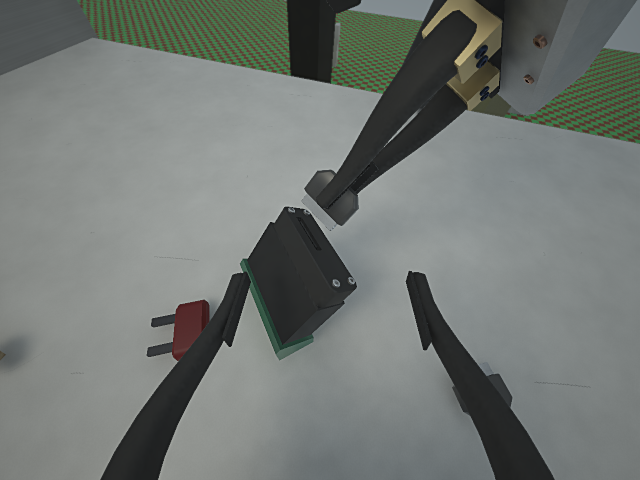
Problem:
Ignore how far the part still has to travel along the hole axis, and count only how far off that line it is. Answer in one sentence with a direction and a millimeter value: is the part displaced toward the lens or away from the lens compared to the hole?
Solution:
It is displaced 15.2 mm away from the lens.

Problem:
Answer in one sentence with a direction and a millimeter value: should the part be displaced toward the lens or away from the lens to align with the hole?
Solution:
It should be displaced 15.2 mm toward the lens.

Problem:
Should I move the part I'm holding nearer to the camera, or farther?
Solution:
I should move it nearer.

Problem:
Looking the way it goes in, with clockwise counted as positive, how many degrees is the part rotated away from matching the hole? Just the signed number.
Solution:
-23

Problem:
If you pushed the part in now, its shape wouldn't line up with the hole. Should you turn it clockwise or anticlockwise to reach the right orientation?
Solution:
Turn it clockwise.

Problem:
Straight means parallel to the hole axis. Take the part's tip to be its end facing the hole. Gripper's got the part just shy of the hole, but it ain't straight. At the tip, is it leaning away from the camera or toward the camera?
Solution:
Toward

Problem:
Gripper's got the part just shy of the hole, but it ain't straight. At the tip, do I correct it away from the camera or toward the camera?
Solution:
Away

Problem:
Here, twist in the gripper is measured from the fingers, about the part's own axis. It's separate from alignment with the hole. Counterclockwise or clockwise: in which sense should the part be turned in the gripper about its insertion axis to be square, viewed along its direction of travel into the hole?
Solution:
Clockwise

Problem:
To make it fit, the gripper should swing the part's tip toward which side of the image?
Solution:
Right
